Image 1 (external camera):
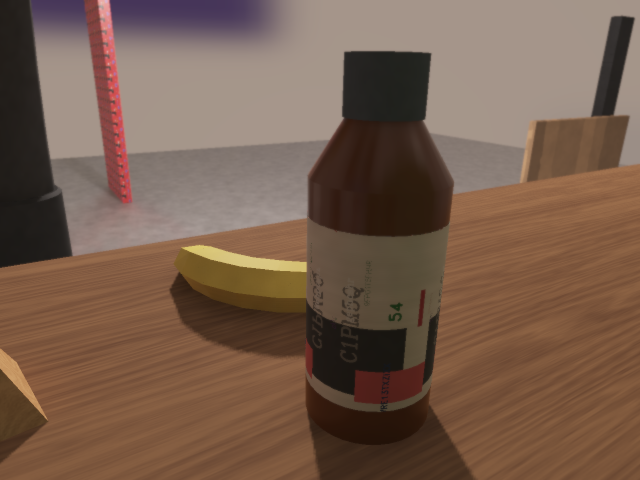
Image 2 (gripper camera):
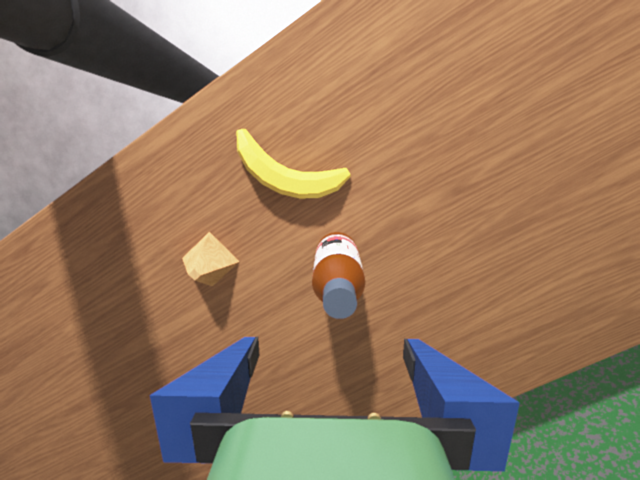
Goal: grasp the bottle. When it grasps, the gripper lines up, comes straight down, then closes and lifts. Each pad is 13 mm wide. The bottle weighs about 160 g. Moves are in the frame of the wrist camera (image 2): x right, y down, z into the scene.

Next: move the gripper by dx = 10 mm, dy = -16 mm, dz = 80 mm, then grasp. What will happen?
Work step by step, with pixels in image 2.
Open fingertips: (288, 295) and (388, 296)
Their height above the table: 119 mm
Way in: clear.
The fingers overlap it by 17 mm from their tips.
Width at the pads: 27 mm
Once gripped, the pads press on it head-on.
Weight: about 160 g
Center of mass: (337, 268), 2 mm horizontally from the middle of where it's gripped
The pads can hold that.
Answer: It's held firmly, and lifts cleanly.

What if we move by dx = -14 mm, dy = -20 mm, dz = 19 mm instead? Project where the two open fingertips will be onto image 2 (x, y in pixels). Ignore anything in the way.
(244, 307) and (375, 308)

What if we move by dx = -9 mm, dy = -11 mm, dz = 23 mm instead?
(253, 317) and (381, 319)

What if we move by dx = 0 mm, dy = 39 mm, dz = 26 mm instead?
(266, 388) and (392, 391)

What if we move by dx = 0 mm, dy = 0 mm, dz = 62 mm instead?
(274, 319) and (382, 320)
